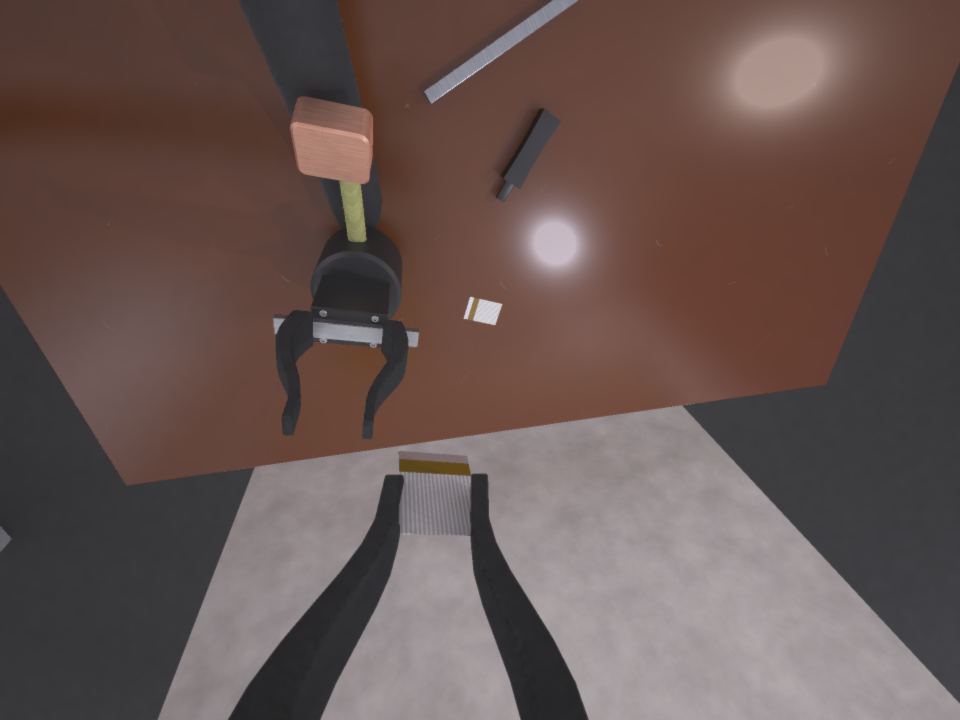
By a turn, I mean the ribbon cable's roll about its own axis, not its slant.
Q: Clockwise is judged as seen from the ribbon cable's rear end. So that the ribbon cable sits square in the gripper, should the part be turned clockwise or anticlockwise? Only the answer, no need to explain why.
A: Anticlockwise
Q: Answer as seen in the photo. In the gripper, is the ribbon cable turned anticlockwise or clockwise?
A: Clockwise
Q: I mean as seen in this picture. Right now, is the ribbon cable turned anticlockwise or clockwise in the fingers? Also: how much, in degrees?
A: 14° clockwise
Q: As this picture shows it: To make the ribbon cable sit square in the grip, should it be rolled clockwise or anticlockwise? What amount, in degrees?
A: 14° anticlockwise
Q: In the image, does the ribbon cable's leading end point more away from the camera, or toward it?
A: Away
